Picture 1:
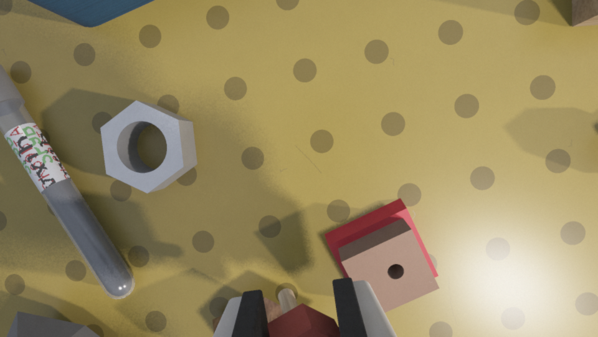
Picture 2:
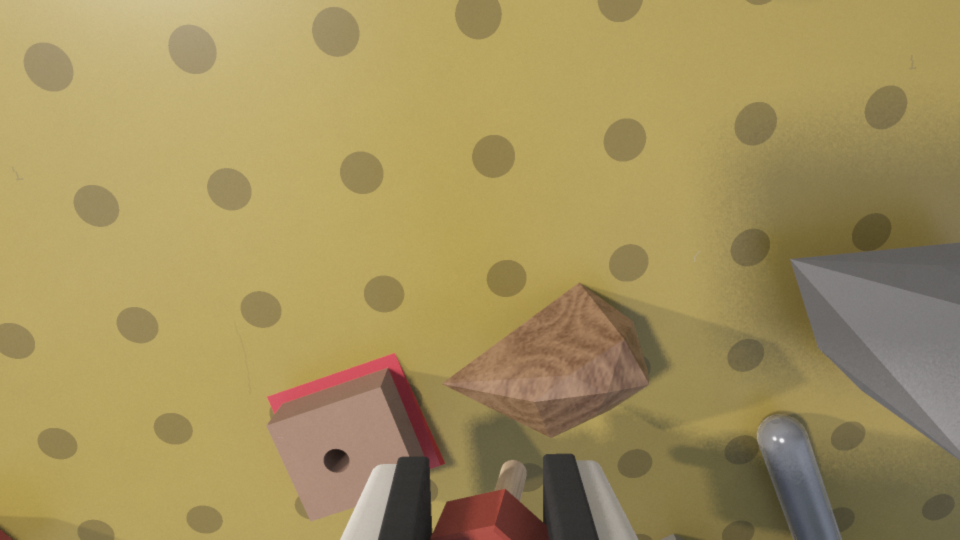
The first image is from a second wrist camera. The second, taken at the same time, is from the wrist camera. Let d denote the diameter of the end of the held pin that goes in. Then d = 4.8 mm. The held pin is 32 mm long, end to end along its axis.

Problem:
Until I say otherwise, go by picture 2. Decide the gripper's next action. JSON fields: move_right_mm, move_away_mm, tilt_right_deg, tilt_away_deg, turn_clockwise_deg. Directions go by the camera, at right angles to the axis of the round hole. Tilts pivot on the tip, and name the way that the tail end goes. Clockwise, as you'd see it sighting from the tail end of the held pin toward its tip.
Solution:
{"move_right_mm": -34.1, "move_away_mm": 6.6, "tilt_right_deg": 11, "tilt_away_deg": -2, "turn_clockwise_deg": 0}
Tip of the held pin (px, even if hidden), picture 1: [285, 295]
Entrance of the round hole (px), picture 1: [395, 271]
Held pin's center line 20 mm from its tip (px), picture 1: [298, 333]
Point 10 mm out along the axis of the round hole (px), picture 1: [404, 287]
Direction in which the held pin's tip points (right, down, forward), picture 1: [-0.19, -0.19, 0.96]
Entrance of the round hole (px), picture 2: [336, 460]
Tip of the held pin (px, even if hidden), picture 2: [514, 470]
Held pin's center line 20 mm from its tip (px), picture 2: [496, 534]
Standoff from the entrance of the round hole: 5.0 mm
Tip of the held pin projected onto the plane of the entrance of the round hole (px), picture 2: [512, 457]
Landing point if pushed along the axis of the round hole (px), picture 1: [286, 286]
